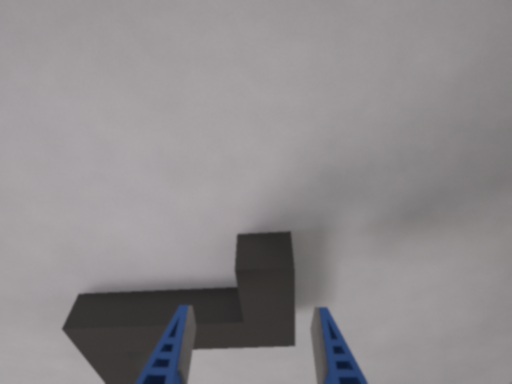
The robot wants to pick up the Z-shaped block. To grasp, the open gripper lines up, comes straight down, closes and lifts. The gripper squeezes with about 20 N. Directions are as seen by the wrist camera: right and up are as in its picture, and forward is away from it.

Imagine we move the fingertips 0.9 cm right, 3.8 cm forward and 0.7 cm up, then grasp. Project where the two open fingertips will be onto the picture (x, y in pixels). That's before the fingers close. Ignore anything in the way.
(226, 275) and (318, 276)

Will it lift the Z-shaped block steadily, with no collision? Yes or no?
Yes

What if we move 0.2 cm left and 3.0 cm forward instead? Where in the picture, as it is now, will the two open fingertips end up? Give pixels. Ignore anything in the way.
(201, 294) and (298, 295)

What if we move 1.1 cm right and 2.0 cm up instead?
(222, 264) and (339, 265)
